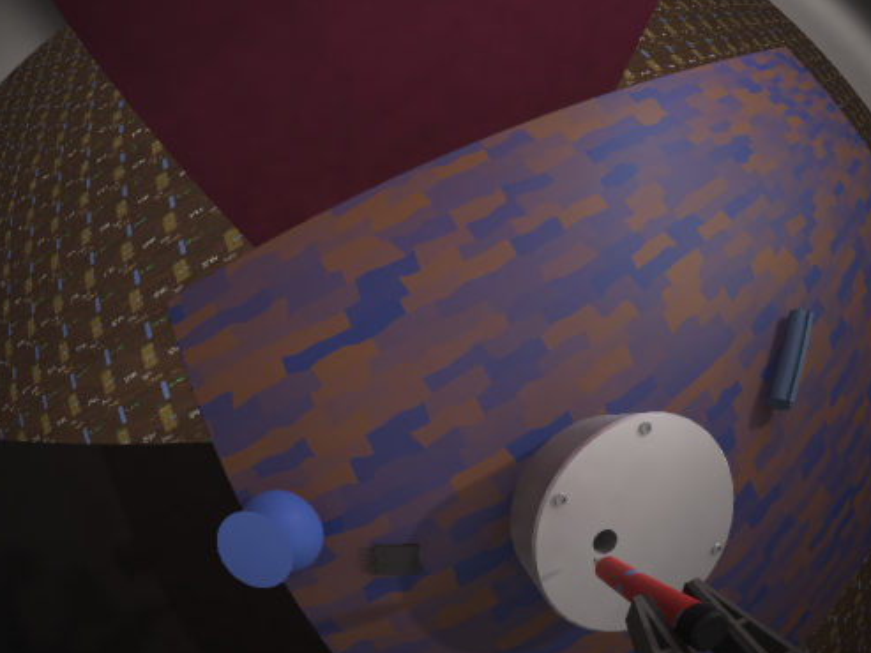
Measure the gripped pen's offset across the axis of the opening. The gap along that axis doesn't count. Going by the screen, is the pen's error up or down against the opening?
The error is down on the screen.
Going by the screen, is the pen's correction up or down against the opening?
The correction is up on the screen.
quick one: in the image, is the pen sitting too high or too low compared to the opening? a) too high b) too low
b
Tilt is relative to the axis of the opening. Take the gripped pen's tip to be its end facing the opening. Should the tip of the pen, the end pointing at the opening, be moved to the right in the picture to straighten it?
No
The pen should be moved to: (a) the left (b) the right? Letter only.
b
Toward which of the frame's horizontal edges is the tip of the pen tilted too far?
Toward the bottom edge
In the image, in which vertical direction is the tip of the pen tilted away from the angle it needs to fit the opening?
Down
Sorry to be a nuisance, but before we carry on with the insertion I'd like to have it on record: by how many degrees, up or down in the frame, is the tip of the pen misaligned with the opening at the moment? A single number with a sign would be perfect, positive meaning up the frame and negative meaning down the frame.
-8°
